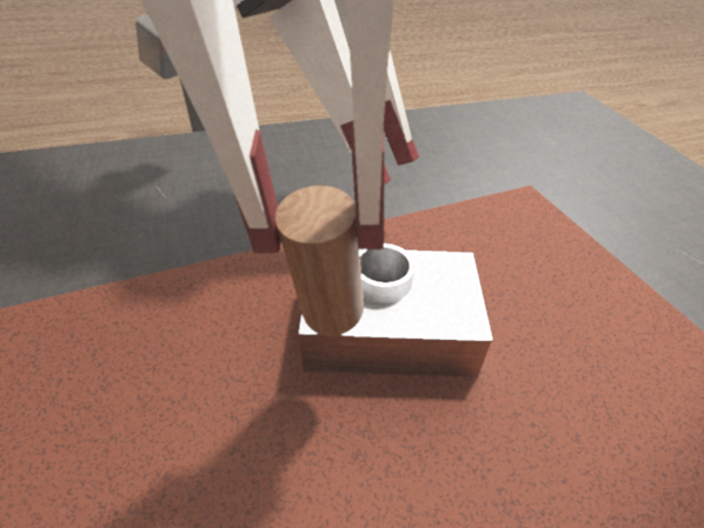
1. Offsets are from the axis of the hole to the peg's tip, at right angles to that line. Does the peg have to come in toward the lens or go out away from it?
out
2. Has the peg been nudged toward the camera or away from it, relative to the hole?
Toward it
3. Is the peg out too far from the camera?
No
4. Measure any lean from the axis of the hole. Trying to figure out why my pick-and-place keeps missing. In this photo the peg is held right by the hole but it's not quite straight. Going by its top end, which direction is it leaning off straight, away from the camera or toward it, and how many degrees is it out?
Toward the camera, 8.1°
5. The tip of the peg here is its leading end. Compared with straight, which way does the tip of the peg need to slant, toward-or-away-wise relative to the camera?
Toward the camera
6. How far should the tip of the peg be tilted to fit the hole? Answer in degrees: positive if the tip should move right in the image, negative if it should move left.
-4.4°
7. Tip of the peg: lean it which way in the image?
Left
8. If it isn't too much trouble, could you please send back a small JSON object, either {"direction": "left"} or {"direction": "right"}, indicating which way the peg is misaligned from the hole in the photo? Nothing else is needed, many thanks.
{"direction": "left"}
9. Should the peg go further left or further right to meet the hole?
right
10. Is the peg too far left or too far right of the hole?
left
